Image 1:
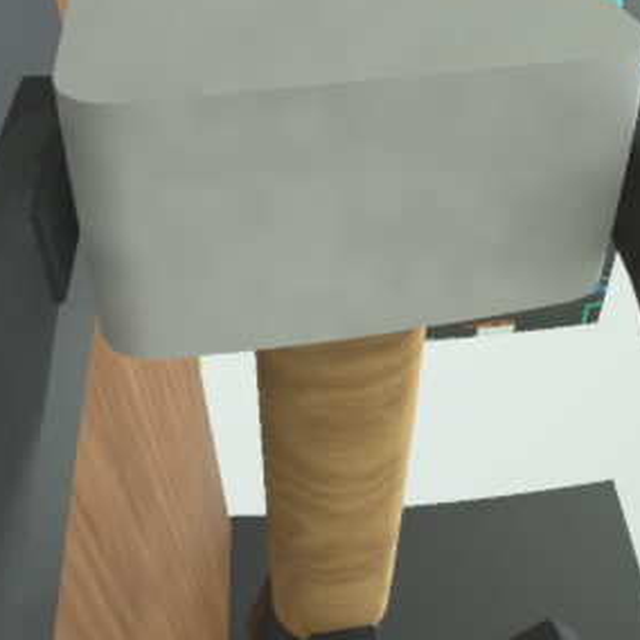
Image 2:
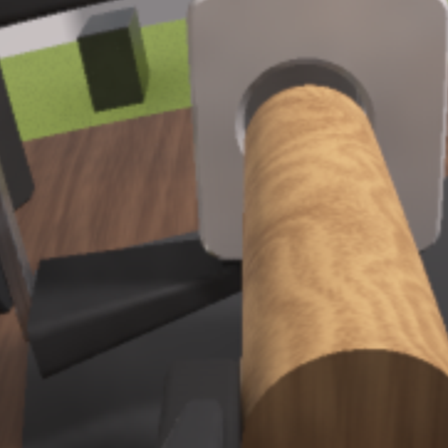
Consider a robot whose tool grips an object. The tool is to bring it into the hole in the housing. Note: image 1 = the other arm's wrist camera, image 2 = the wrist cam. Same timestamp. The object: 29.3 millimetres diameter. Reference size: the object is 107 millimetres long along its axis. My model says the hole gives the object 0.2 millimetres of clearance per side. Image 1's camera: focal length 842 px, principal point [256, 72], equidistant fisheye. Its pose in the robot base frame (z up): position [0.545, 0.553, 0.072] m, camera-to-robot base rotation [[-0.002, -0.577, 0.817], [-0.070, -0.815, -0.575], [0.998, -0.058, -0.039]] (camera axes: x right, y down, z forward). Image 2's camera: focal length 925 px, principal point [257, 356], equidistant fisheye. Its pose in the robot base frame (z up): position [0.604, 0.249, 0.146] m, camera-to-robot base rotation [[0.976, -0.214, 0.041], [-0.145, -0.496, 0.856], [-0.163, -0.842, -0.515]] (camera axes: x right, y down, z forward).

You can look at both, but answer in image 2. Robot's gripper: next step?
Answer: It's lined up and straight, so guide it straight in.
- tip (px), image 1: [339, 294]
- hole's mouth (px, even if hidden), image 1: [341, 217]
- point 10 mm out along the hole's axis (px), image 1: [339, 266]
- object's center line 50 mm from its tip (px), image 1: [335, 470]
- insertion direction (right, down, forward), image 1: [-0.04, -0.89, -0.46]
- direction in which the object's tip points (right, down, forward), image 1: [-0.04, -0.89, -0.46]
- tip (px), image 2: [309, 148]
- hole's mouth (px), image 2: [305, 125]
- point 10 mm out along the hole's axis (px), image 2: [308, 139]
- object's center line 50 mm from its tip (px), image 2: [326, 245]
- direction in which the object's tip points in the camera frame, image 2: [-0.01, -0.54, 0.84]
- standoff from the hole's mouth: 16.1 mm
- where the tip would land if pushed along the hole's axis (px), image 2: [305, 125]
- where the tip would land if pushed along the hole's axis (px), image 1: [341, 217]
